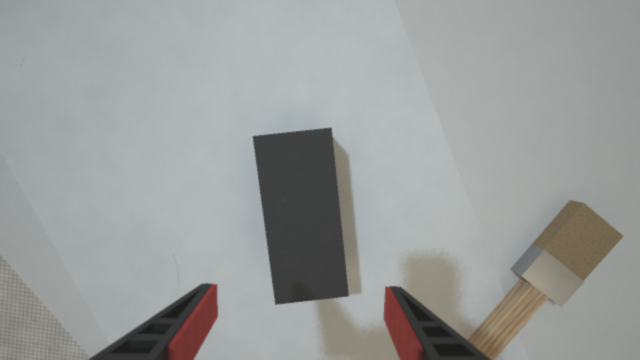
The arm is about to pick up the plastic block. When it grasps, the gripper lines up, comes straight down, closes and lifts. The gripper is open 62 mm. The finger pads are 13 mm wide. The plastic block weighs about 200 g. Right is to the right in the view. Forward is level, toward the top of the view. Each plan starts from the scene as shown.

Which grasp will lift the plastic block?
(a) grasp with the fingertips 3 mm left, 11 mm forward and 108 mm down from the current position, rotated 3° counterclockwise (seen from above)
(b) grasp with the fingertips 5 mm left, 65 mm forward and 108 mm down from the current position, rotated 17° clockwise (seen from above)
(a)

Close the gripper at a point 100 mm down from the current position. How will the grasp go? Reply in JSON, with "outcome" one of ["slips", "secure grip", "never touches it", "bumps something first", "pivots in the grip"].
{"outcome": "secure grip"}

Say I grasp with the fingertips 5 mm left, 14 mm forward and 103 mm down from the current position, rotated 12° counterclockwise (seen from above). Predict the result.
It's held firmly, and lifts cleanly.

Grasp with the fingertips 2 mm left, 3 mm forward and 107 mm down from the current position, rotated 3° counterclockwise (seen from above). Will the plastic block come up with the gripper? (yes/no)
yes

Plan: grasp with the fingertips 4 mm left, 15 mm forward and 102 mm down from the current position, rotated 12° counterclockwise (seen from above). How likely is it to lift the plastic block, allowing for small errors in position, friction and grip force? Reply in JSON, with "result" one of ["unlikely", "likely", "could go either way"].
{"result": "likely"}

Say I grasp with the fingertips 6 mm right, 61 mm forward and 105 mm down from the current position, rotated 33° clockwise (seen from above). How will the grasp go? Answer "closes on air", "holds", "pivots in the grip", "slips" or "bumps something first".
slips

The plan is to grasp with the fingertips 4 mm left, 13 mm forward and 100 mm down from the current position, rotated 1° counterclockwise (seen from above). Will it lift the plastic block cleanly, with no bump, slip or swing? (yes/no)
yes

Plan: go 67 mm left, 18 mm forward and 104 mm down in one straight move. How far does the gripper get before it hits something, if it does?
About 92 mm
